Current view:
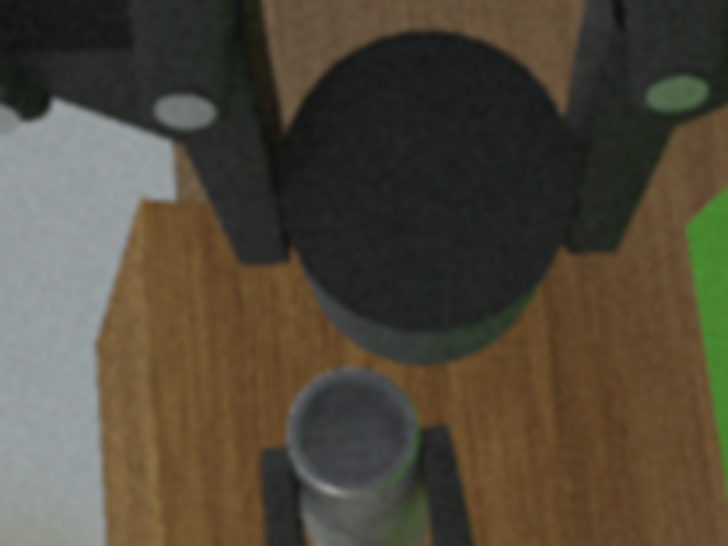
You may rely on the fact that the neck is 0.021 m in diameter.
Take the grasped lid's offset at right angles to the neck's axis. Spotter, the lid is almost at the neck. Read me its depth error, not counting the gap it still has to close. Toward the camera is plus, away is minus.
-3.0 mm
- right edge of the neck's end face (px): (416, 425)
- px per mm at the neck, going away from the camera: 6.1
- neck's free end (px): (352, 430)
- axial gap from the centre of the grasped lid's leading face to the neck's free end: 64.4 mm
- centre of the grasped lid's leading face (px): (423, 244)
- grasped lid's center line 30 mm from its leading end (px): (426, 185)
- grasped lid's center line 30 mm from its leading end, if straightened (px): (424, 115)
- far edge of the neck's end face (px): (348, 369)
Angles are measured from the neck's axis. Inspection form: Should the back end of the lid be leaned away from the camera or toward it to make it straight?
The back end should be leaned 12° away from the camera.
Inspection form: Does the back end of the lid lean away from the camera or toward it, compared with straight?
The back end leans 12° toward the camera.
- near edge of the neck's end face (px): (357, 492)
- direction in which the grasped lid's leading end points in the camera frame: [0.02, -0.07, 1.00]
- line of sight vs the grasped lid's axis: 10°
